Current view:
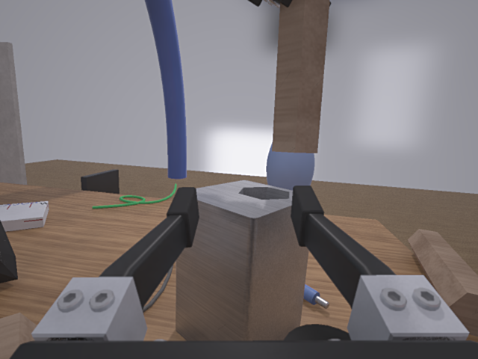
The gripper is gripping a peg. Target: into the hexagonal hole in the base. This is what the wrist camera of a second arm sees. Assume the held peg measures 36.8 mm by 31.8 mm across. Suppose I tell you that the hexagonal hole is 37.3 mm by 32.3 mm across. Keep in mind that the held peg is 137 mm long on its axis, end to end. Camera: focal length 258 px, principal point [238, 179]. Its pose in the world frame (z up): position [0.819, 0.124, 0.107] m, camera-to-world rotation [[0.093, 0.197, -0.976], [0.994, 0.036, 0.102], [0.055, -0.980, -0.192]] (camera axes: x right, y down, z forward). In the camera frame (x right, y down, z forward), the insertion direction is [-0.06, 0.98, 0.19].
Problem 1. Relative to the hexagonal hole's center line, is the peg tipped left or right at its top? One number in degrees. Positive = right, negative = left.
-1
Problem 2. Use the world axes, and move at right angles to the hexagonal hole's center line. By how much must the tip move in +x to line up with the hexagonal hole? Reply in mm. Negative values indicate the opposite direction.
24.1
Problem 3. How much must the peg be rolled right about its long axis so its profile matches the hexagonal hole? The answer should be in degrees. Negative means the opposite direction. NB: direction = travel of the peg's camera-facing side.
0
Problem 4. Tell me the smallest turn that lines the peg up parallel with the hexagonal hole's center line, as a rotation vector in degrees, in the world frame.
[-1, 3, 0]
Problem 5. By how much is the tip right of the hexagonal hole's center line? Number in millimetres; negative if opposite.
17.8
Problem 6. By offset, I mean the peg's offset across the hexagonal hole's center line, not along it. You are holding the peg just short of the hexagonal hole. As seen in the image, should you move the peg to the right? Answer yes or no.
No
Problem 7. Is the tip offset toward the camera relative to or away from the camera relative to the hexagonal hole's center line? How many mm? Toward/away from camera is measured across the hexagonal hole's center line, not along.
Can't tell exactly from this view: somewhere between 25.0 mm away and 37.0 mm away. A closer look or another angle would help.
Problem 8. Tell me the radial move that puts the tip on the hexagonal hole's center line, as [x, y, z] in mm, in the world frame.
[24.1, -24.9, 0.0]
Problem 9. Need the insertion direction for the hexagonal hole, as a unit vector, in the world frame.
[0.00, 0.00, -1.00]
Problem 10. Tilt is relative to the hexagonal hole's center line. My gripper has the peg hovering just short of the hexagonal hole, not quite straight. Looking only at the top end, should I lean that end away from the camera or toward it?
Toward the camera.
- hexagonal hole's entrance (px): [264, 192]
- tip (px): [294, 152]
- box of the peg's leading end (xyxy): [272, 150, 317, 153]
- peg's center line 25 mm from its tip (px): [296, 117]
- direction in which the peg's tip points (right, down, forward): [-0.04, 0.99, 0.14]
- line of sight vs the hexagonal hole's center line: 76°
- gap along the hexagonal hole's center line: 25.8 mm
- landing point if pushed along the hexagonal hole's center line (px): [290, 185]
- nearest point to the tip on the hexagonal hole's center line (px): [267, 153]
